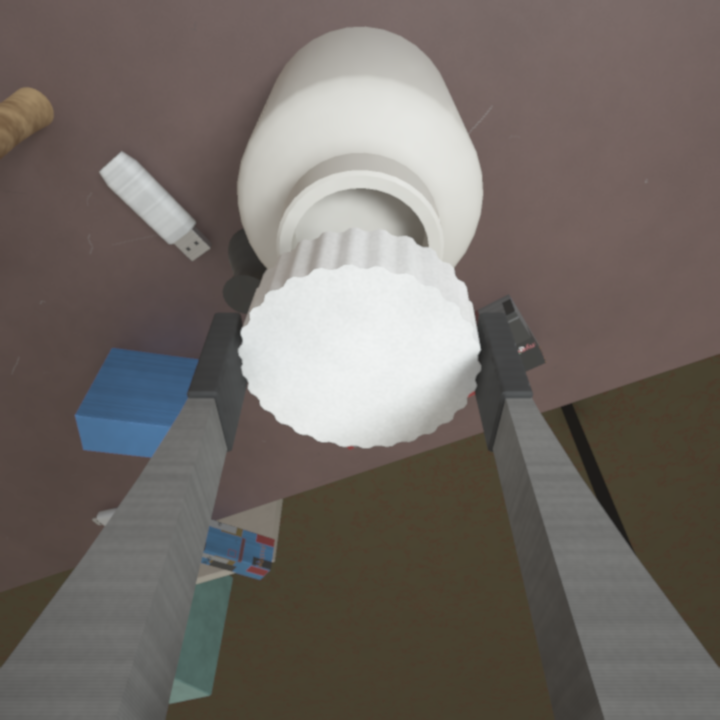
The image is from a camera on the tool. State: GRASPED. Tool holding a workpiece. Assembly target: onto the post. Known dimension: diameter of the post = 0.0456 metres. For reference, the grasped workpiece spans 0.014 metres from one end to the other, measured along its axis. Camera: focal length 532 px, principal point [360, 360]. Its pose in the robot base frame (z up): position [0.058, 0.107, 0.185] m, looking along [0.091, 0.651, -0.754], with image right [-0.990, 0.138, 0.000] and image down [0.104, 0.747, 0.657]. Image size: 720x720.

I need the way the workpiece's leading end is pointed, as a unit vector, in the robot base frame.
[-0.06, 0.01, -1.00]
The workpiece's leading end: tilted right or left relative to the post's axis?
right
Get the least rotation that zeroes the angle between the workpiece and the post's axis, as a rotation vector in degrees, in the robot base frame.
[-1, -3, 0]
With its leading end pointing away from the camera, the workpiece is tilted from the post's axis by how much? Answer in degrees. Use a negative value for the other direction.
0.2
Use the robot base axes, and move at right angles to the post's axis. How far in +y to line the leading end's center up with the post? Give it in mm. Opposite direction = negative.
-1.0
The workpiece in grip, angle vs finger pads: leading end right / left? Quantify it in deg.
right, 3.3°
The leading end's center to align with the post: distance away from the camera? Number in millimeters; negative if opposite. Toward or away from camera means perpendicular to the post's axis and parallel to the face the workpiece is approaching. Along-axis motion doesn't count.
-1.0
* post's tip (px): [360, 254]
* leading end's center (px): [362, 328]
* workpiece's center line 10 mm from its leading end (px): [359, 357]
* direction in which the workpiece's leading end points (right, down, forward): [0.06, -0.65, 0.75]
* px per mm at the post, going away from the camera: 3.3
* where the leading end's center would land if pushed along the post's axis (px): [361, 257]
